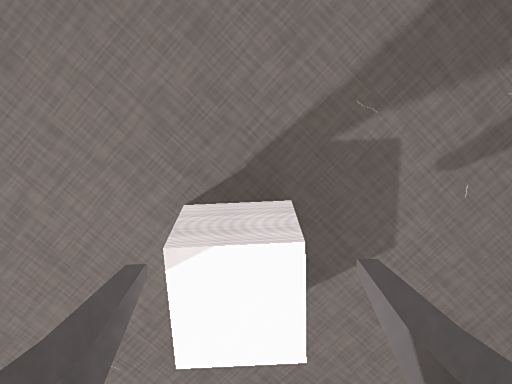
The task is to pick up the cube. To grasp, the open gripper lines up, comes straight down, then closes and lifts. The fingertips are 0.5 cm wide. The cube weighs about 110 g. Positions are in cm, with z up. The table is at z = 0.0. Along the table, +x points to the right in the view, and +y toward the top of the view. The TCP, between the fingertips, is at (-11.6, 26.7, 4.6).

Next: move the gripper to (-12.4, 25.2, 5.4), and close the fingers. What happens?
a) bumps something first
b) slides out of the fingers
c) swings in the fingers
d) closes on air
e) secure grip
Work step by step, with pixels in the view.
Open fingertips: (123, 317) and (337, 312)
Their height above the table: 5.4 cm
Way in: clear.
Between the pads: nothing. They close 0.4 cm short of it.
Answer: d

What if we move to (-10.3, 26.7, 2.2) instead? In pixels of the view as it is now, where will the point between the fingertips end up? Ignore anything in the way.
(282, 240)

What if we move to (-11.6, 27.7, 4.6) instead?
(251, 240)

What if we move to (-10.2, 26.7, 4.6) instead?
(291, 266)
